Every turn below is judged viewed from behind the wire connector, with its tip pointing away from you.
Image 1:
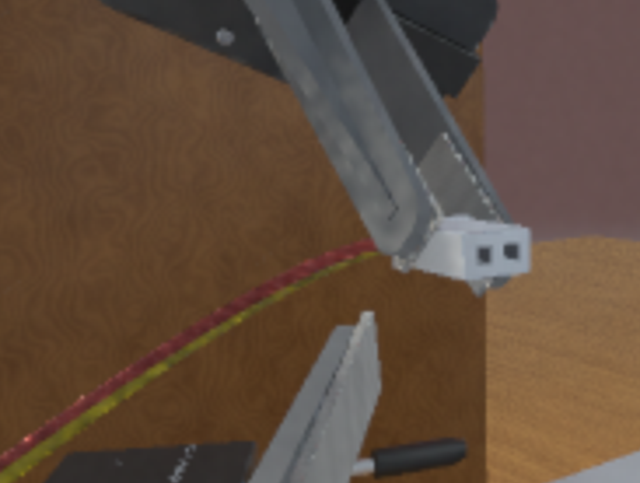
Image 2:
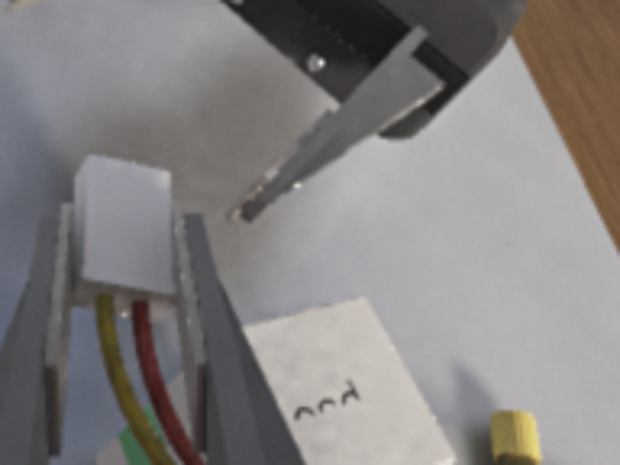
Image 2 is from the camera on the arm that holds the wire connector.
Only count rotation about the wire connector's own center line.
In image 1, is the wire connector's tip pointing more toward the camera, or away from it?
Toward

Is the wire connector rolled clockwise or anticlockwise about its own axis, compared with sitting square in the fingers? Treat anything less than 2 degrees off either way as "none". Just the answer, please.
Clockwise

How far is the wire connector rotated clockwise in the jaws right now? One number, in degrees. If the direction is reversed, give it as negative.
22

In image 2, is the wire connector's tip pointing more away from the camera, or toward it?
Away
